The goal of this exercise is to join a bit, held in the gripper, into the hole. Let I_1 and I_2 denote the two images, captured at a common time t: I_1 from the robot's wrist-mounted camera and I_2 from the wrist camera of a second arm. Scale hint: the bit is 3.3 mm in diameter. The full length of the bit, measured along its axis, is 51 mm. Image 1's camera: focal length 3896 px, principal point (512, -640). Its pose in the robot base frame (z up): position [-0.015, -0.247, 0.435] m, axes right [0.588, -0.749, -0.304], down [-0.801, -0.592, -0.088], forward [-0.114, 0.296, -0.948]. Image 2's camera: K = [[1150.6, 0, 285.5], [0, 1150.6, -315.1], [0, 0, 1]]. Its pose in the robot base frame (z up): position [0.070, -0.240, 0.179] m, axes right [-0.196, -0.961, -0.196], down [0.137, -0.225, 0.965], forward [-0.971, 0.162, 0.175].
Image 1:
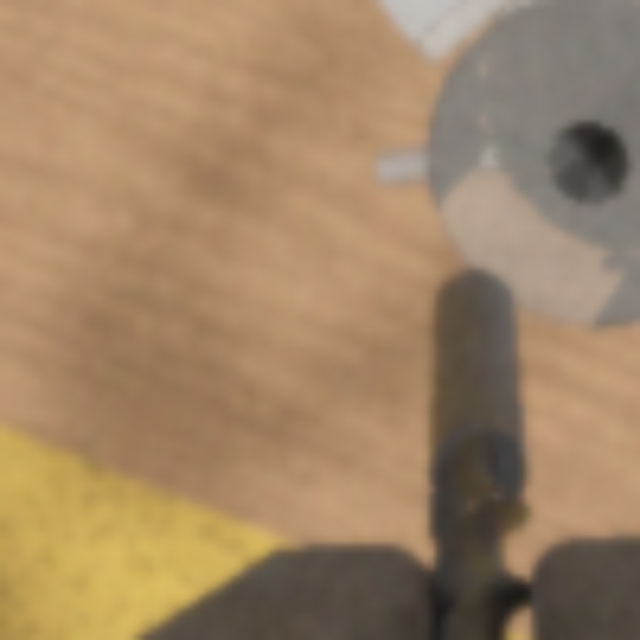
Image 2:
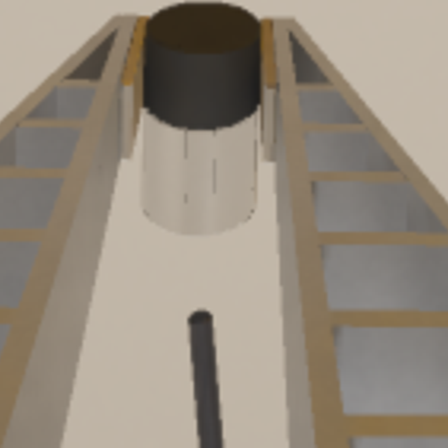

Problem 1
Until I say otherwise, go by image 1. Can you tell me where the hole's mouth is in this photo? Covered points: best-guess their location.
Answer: (588, 163)

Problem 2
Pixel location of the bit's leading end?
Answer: (474, 309)

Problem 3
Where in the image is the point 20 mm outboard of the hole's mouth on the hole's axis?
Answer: (507, 274)

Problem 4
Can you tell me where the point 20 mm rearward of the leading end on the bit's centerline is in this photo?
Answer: (478, 452)

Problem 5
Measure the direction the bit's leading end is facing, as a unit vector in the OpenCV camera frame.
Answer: [-0.02, 0.00, 1.00]

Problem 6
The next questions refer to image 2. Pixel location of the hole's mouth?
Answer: (199, 202)

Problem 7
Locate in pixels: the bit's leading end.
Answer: (200, 315)

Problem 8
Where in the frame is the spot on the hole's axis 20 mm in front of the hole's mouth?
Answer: (195, 345)

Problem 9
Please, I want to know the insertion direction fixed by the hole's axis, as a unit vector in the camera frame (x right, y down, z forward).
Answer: [0.04, -0.99, -0.15]

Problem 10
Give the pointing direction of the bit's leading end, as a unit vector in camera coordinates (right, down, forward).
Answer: [-0.09, -1.00, 0.00]

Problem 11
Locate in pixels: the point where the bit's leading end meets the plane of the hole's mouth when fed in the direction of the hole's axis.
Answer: (203, 191)

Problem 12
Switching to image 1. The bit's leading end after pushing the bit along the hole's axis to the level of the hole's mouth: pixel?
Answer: (549, 207)

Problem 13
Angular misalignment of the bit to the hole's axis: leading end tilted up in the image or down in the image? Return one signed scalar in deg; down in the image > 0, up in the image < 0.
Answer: 1

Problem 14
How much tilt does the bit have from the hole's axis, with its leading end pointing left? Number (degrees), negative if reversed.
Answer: 11

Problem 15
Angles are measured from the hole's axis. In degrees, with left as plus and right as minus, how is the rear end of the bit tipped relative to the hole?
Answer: -11°

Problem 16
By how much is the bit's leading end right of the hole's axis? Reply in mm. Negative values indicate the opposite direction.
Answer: -1.7

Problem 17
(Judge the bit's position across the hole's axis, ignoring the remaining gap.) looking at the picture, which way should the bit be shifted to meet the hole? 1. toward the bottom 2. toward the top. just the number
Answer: 2

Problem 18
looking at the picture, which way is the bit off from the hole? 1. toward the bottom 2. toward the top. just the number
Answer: 1

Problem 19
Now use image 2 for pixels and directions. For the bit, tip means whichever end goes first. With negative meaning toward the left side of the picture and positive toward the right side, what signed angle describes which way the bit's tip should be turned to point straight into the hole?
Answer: +6°

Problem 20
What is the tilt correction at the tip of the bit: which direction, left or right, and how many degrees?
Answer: Right, 6°

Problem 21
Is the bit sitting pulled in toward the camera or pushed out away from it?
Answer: Pushed out away from the camera, 2.6 mm.

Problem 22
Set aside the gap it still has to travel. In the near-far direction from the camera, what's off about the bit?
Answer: It's too far from the camera.
